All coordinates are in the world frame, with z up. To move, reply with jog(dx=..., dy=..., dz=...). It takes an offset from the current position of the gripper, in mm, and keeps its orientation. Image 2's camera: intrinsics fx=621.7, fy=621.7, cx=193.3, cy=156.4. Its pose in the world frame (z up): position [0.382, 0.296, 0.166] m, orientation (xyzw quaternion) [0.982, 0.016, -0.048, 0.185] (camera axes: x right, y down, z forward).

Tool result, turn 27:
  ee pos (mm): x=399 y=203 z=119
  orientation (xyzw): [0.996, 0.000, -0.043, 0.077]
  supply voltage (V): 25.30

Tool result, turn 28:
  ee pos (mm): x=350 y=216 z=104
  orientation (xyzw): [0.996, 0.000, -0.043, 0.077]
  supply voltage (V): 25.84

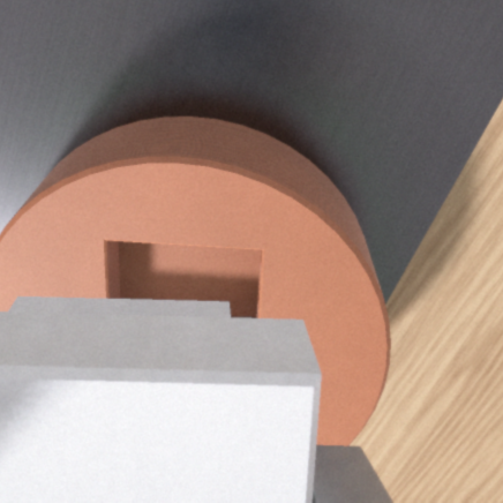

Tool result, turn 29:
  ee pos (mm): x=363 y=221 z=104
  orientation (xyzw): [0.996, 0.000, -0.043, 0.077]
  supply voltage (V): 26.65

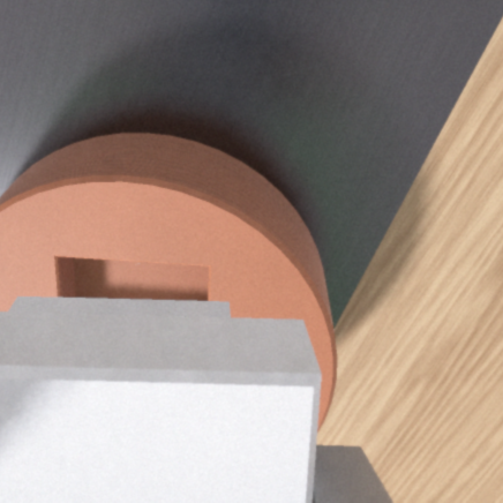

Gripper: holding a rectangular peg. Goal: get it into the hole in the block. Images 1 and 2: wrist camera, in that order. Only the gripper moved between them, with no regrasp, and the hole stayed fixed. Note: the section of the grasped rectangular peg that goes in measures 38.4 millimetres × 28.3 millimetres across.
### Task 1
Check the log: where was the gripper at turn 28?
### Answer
x=350 y=216 z=104
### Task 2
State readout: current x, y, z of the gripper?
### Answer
x=363 y=221 z=104
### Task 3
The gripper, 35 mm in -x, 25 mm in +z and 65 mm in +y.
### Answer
jog(dx=-35, dy=65, dz=25)
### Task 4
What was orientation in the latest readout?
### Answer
[0.996, 0.000, -0.043, 0.077]
